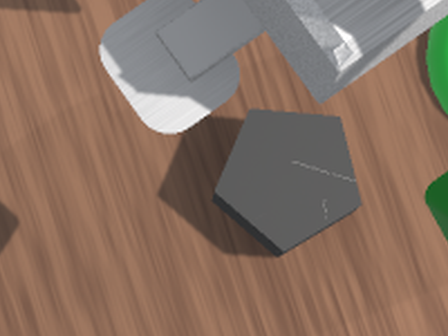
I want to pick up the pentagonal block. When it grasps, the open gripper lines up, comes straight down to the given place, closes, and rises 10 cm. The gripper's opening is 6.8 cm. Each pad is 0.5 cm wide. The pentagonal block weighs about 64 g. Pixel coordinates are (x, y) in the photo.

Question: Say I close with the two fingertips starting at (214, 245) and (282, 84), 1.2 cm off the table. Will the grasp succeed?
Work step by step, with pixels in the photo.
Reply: Way in: clear.
The fingers overlap it by 2.4 cm from their tips.
Width at the pads: 4.0 cm
Once gripped, the pads press on it about 20° from head-on.
Weight: about 64 g
Center of mass: (286, 179), 1.6 cm horizontally from the middle of where it's gripped
The pads can hold that.
Answer: Yes
